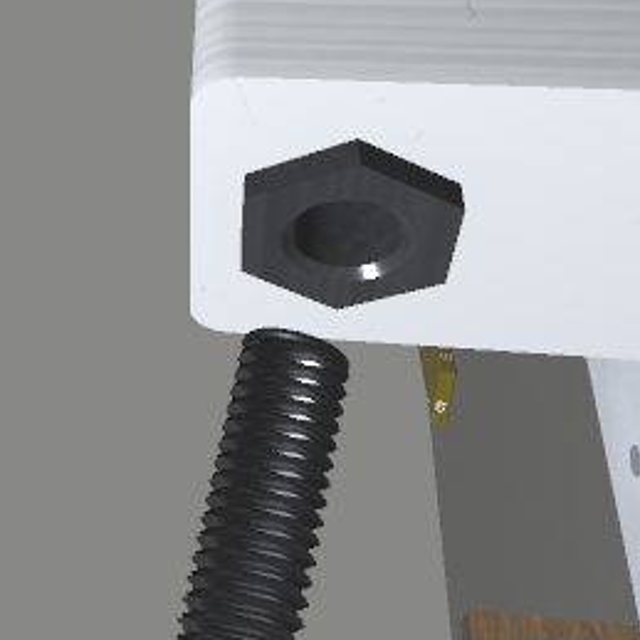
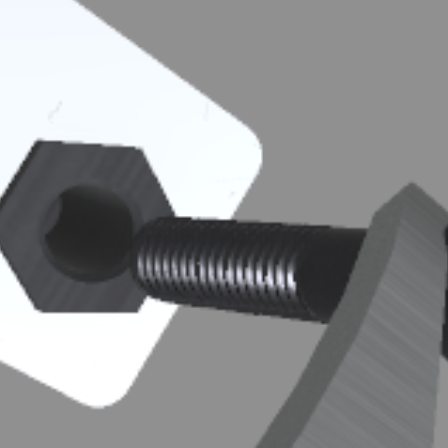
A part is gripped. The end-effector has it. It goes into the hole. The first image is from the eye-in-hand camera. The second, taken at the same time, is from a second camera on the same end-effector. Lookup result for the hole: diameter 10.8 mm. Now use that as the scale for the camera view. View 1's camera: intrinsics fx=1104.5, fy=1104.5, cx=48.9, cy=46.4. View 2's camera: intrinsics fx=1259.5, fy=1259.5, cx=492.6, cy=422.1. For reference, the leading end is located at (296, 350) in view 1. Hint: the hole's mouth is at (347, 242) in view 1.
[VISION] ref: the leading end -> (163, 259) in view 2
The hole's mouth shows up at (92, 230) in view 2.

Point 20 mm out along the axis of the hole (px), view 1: (361, 434)
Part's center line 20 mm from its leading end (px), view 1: (249, 580)
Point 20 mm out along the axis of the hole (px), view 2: (146, 250)
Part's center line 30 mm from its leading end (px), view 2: (341, 276)
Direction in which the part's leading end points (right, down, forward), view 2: [-0.76, -0.14, 0.64]
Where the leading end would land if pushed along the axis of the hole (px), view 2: (131, 246)
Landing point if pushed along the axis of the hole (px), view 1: (293, 244)
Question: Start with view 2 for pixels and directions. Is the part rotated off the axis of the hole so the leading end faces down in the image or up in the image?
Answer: Down
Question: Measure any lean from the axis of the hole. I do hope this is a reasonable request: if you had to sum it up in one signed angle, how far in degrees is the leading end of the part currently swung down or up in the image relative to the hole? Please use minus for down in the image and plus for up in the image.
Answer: -9°
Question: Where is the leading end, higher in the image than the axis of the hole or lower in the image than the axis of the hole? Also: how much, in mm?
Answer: 0 mm
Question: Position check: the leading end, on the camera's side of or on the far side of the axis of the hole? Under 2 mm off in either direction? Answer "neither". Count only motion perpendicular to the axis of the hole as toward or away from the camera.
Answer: Far side
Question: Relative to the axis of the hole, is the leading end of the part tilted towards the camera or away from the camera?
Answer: Towards
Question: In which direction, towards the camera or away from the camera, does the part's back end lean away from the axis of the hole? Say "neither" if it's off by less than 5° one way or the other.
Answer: Away
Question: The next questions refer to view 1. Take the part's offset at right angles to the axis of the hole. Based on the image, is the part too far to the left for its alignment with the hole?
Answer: Yes
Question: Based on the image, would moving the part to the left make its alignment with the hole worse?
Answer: Yes
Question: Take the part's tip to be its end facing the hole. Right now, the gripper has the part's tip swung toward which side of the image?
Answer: Right
